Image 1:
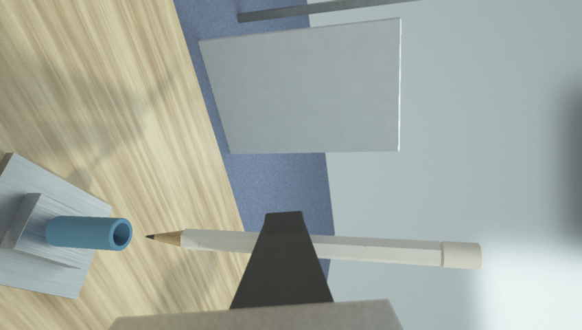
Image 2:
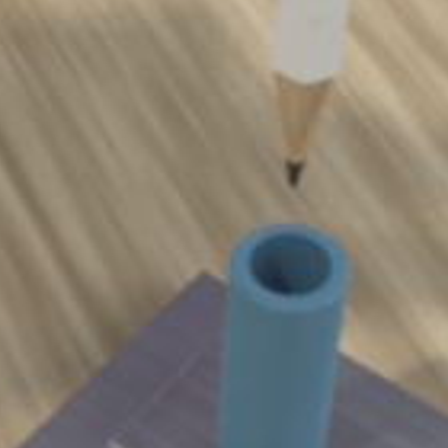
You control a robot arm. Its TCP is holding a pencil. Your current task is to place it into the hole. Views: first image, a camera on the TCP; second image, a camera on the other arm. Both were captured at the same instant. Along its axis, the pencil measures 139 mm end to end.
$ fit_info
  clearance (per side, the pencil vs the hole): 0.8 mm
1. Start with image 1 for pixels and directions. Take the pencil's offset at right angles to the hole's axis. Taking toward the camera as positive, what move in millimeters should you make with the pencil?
-0.7 mm

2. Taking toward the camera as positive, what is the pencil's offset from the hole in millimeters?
0.7 mm

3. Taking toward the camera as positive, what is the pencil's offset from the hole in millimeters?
0.7 mm
